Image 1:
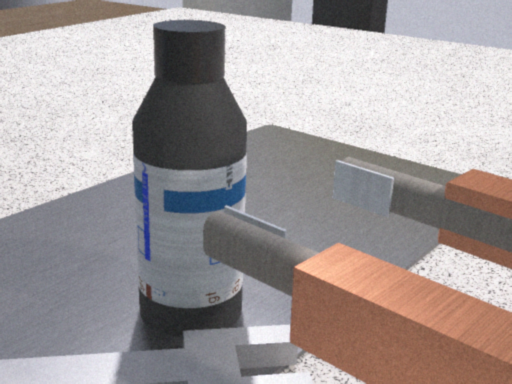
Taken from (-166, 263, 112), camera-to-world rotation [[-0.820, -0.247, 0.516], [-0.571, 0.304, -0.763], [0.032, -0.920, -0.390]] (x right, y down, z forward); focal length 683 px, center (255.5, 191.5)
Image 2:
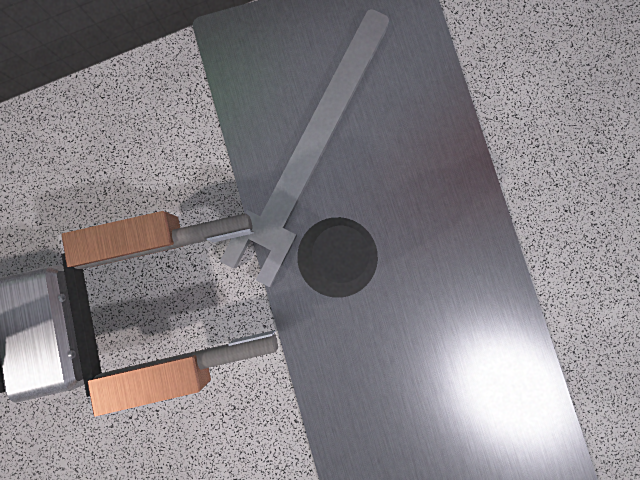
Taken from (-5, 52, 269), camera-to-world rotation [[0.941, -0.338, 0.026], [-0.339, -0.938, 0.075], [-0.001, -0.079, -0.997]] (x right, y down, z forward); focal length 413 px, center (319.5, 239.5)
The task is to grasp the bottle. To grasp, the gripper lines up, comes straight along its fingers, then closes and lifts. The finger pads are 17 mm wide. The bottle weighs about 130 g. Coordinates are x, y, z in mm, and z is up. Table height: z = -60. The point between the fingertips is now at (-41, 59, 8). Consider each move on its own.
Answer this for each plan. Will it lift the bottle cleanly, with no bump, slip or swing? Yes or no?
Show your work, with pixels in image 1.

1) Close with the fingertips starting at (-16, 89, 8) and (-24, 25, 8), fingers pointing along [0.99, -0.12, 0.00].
Open fingertips: (184, 209) and (294, 166)
Their height above the table: 68 mm
Way in: clear.
Between the pads: nothing. They close 4 mm short of it.
Answer: No

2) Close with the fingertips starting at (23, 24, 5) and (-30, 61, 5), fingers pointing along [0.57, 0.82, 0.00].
Open fingertips: (209, 148) and (257, 201)
Their height above the table: 65 mm
Way in: clear.
The fingers overlap it by 5 mm from their tips.
They meet a corner or a slope.
That's too steep for friction to hold.
Answer: No

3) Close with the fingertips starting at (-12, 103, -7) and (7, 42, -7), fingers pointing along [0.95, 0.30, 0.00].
Open fingertips: (150, 255) and (213, 191)
Their height above the table: 53 mm
Way in: a finger hits the bottle at (241, 212).
Answer: No

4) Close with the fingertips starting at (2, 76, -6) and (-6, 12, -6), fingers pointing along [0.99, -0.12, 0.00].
Open fingertips: (172, 217) and (274, 176)
Their height above the table: 54 mm
Way in: a finger hits the bottle at (181, 204).
Answer: No
